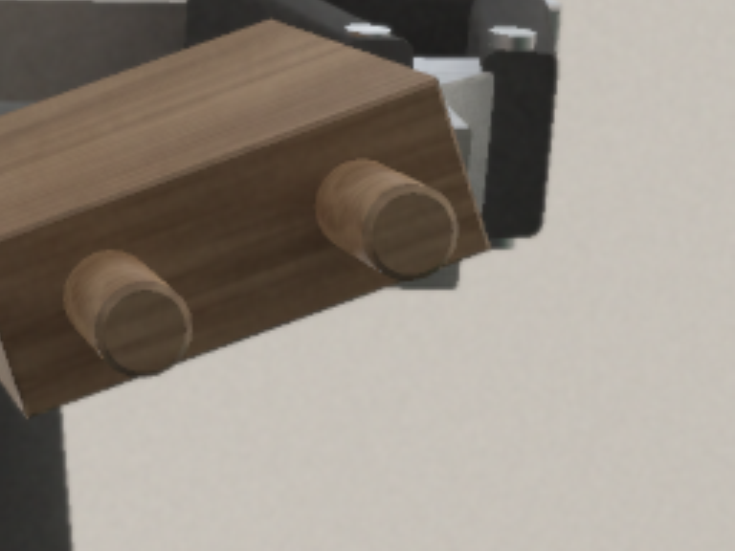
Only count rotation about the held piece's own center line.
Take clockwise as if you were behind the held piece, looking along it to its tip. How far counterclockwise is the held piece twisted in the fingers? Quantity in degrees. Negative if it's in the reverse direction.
-21
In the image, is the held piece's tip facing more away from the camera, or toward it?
Toward
